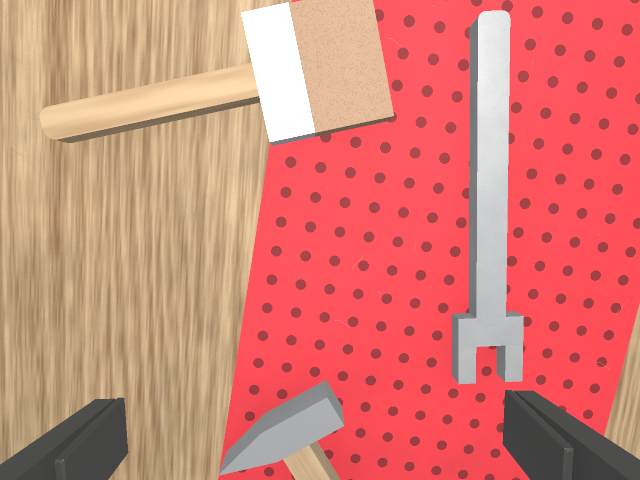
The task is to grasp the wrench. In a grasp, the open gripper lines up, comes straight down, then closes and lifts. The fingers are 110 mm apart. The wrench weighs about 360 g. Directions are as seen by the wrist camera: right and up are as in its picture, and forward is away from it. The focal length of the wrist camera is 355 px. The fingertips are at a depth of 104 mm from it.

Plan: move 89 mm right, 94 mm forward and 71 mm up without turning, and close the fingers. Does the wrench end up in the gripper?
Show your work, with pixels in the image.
Open fingertips: [379, 208] and [575, 206]
Their height above the table: 19 mm
Way in: clear.
Between the pads: nothing. They close 8 mm short of it.
Answer: No
